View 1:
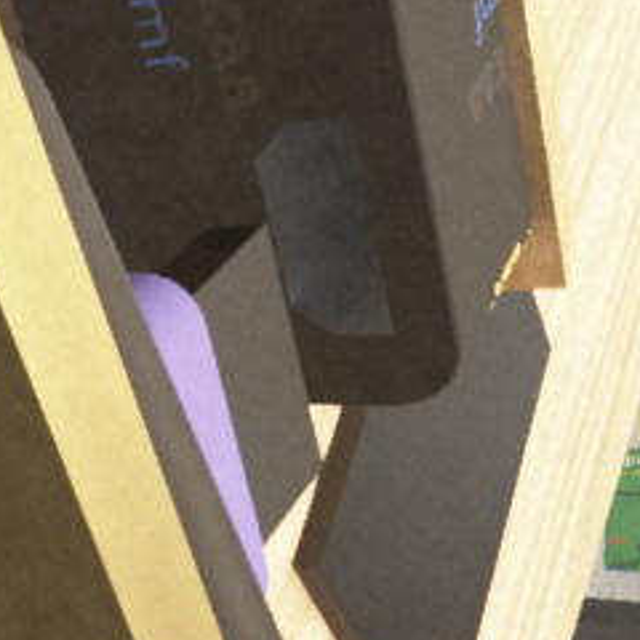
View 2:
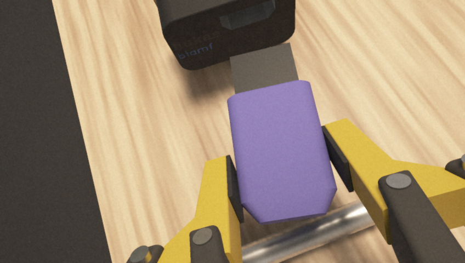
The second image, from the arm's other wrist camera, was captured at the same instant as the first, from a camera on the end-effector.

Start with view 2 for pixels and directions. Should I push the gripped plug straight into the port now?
Not yet. Tilt the gripped plug's back end 7° right, pivoting on its tip. Turn it 2° clockwise, as seen from its back end. Shift the gripped plug 0.9 mm to the far side. Then slide it straight in.

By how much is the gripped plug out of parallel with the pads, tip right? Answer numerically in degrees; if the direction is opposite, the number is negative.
+7
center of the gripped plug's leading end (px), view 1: (245, 349)
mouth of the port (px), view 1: (321, 232)
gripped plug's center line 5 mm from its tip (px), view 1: (220, 378)
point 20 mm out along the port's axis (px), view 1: (236, 355)
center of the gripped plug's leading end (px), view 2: (260, 56)
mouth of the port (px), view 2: (248, 16)
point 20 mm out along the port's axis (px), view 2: (262, 57)
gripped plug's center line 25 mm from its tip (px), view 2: (273, 118)
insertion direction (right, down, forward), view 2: [-0.24, -0.89, 0.39]
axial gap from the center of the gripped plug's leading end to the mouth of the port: 20.0 mm
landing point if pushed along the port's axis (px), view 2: (246, 15)
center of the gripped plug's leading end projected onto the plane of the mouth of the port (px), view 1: (330, 226)

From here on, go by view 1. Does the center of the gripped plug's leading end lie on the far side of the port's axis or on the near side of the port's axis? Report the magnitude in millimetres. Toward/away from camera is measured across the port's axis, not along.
near side, 1.0 mm

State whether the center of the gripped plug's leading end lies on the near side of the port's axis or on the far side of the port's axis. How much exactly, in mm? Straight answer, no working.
near side, 1.0 mm

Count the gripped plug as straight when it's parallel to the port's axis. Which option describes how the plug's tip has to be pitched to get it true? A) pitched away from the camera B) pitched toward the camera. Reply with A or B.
B

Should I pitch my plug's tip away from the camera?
No.
